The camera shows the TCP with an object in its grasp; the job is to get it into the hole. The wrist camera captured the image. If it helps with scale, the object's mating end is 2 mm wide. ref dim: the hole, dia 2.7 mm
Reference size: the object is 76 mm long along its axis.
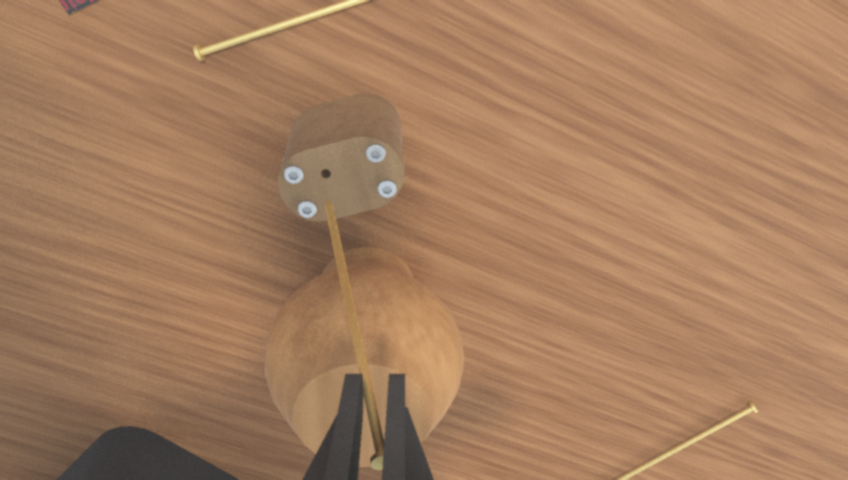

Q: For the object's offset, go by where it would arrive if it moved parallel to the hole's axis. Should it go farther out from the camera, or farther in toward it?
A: Farther in toward the camera, 2.9 mm.
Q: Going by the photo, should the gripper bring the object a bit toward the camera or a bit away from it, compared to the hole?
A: A bit toward the camera, 2.9 mm.
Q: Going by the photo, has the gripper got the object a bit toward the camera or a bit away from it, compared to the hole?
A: A bit away from the camera, 2.9 mm.
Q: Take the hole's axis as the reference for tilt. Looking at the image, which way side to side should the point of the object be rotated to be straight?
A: Right
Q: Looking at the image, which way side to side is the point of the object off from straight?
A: Left
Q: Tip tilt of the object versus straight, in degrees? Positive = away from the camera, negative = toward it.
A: -8°
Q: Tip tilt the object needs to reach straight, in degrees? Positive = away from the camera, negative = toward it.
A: +8°
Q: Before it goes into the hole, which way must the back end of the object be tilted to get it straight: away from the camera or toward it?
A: The back end must be tilted 8° toward the camera.
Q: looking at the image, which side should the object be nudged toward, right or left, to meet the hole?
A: left
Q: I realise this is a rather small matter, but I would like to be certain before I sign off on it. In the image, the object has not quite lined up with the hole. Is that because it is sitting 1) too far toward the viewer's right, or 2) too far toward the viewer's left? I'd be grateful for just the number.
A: 1
